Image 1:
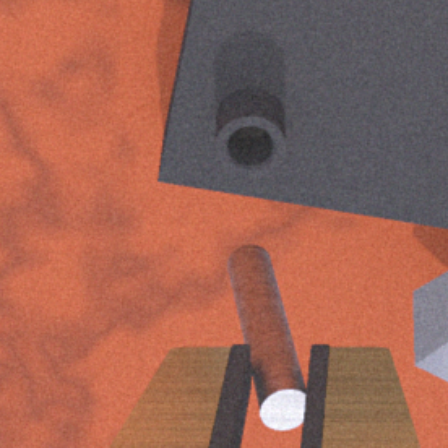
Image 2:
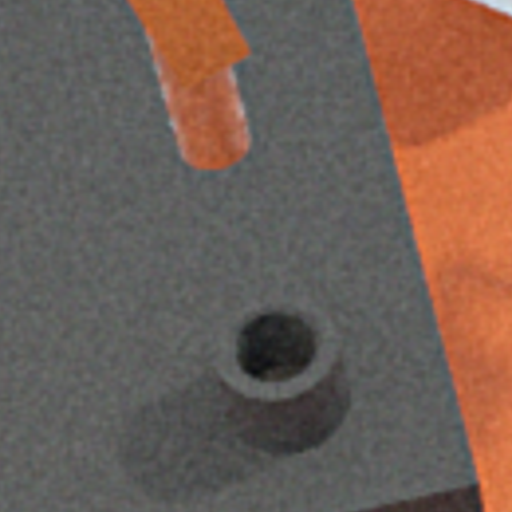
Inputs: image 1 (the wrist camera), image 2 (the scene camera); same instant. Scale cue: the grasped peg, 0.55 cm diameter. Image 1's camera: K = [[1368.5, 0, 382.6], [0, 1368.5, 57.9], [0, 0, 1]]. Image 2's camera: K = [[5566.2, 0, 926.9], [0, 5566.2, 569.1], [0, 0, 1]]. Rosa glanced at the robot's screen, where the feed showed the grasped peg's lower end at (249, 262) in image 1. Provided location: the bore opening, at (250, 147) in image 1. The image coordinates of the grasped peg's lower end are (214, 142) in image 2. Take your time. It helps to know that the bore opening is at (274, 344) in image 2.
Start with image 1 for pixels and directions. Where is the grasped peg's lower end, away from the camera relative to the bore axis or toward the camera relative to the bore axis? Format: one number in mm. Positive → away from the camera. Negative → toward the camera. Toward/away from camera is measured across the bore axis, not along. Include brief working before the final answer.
Image 1: leading end at (249, 262), bore at (250, 147)
Image 2: leading end at (214, 142), bore at (274, 344)
Let g be the gap along the axis, d the offset away from image 1's camera, and s the offset to the right in image 1
s ≈ -0.1 mm
In image 1 it looks 14.4 mm out along the axis: 0.5 g + 0.87 d = 14.4
In image 2 it looks -1.1 mm across the axis (right is positive): 0.98 d - 0.2 s = -1.1
Solving: g = 30.8 mm, d = -1.1 mm
=> -1.1

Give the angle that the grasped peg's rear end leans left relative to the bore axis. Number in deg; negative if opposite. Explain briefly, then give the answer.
Leading end at (249, 262)
20 mm back along its center line: (274, 363)
If it were straight, that would be at (248, 364)
The difference has a component of 25.9 px right
At about 8.91 px/mm, that's 25.9 / 8.91 = 2.9 mm
Its rear end leans asin(2.9 / 20) = 8° that way, so its leading end points left
=> -8
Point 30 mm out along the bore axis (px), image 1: (249, 265)
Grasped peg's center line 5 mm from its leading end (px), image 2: (202, 99)
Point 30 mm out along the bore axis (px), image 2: (229, 143)
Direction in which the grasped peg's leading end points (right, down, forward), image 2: [0.08, 0.59, 0.80]
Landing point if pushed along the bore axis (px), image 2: (262, 350)
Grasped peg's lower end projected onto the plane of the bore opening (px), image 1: (250, 141)
